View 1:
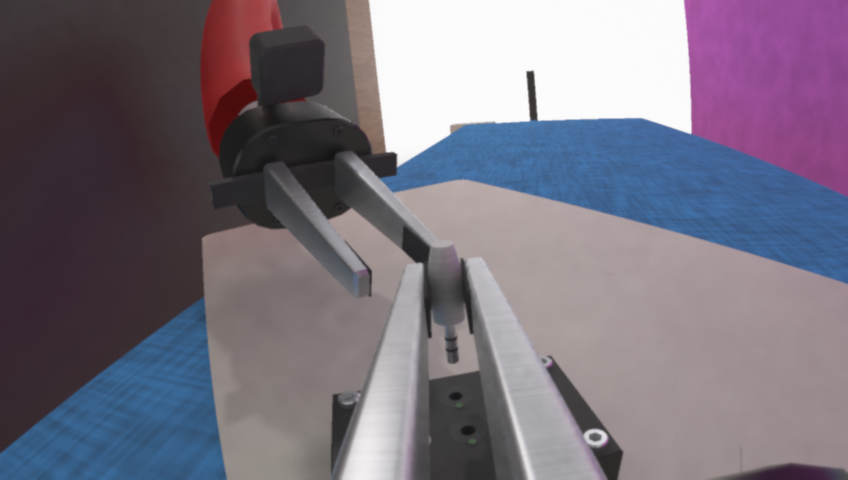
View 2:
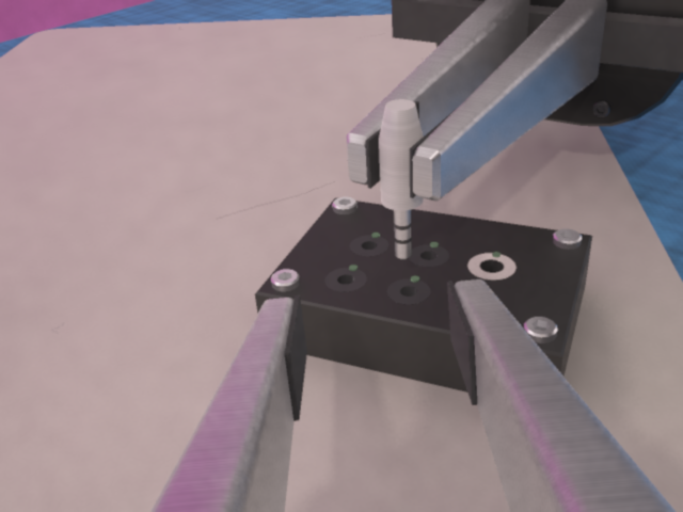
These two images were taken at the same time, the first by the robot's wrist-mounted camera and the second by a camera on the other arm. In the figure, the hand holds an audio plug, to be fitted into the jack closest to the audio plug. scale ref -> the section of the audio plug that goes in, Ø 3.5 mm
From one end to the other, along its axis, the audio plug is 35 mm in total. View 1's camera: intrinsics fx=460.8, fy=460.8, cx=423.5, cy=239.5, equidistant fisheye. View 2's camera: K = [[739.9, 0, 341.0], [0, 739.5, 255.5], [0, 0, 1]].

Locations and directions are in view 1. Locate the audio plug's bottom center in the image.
(453, 361)

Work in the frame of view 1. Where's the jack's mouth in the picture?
(455, 396)

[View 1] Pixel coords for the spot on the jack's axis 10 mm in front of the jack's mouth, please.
(453, 368)

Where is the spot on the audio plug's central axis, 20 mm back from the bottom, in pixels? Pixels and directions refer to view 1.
(447, 297)

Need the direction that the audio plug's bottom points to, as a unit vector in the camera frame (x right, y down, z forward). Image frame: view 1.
[0.10, 0.95, 0.31]

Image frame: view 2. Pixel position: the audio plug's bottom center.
(403, 256)

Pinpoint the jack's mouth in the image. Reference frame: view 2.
(408, 291)

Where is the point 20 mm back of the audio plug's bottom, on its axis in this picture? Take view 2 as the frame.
(401, 174)

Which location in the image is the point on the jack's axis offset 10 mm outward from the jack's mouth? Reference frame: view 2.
(408, 254)

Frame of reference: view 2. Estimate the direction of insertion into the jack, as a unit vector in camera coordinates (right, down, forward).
[0.06, 0.83, 0.55]

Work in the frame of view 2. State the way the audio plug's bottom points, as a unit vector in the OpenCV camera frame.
[0.06, 0.83, 0.55]

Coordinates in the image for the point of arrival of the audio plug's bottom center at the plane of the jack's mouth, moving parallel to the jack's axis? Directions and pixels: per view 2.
(404, 296)

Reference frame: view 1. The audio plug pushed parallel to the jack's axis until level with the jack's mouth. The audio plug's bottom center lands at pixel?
(455, 392)

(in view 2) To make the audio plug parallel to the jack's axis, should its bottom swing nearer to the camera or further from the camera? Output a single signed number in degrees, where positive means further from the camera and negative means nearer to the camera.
0

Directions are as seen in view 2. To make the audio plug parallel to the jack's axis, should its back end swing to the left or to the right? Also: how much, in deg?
0°

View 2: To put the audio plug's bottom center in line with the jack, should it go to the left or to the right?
right

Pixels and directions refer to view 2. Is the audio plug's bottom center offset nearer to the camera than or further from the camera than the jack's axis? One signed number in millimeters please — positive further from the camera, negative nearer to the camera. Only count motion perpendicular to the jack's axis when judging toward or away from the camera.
-2

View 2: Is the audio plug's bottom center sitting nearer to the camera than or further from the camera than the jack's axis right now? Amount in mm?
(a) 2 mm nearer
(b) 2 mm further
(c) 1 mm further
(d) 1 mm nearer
a
